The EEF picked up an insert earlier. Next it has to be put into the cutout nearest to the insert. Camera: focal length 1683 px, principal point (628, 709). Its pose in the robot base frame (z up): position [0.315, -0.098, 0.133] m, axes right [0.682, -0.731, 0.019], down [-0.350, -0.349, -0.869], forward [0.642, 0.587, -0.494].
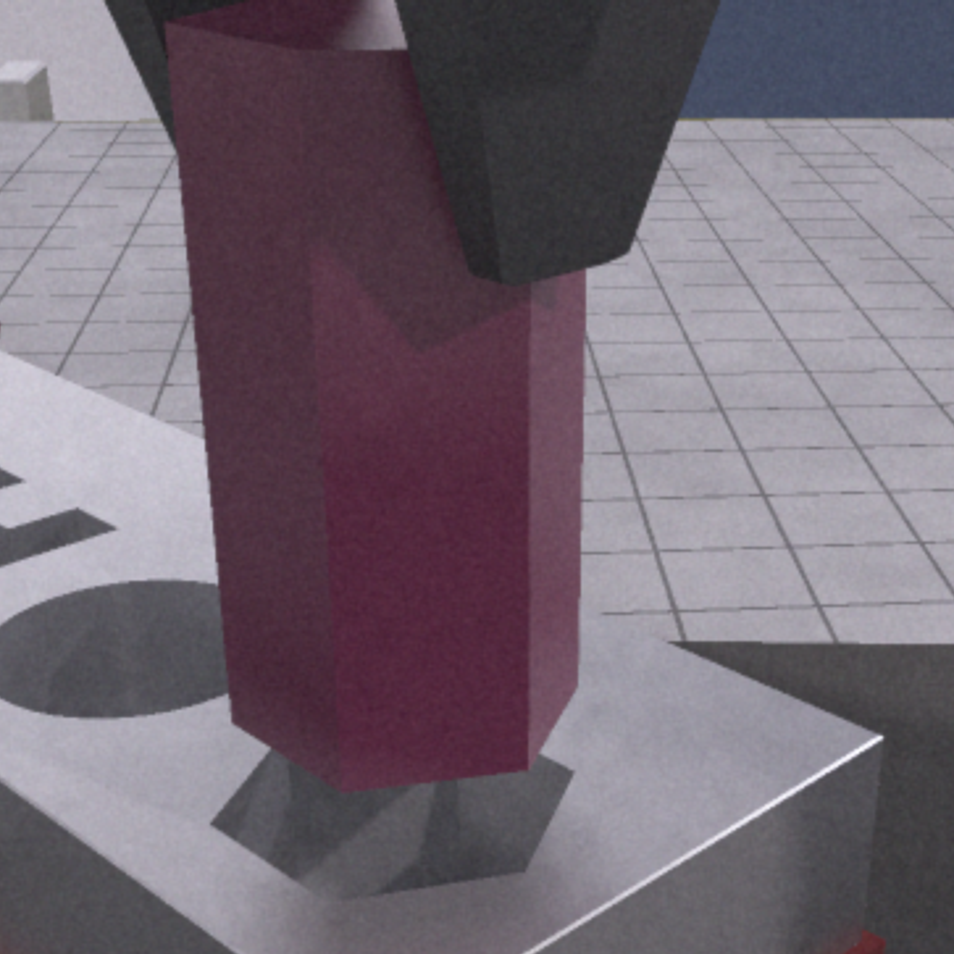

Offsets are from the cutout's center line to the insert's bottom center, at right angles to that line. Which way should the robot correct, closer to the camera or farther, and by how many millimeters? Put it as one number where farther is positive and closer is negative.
-1.2 mm

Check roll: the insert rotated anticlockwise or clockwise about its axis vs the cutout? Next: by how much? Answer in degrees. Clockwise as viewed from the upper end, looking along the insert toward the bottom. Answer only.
1° clockwise

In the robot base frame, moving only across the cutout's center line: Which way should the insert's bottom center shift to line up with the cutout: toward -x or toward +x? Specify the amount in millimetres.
2.1 mm -x

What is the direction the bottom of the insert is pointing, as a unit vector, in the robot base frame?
[-0.01, 0.01, -1.00]

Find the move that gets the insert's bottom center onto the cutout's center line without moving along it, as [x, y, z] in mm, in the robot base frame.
[-2.1, 0.1, 0.0]

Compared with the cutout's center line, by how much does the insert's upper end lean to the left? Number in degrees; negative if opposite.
-1

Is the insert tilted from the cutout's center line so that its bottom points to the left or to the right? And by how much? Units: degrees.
1° left

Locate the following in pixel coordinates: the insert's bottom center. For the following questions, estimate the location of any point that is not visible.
(409, 704)

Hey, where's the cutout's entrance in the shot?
(397, 797)

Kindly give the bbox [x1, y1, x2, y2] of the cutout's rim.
[219, 711, 569, 899]

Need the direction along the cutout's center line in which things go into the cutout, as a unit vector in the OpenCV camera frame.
[-0.02, 0.87, 0.49]

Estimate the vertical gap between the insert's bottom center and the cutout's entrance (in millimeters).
10.3

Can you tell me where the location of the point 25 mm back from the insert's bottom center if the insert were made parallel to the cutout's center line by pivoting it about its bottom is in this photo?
(397, 474)

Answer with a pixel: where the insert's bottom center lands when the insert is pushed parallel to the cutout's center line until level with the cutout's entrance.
(414, 789)

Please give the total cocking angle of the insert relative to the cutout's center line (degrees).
1
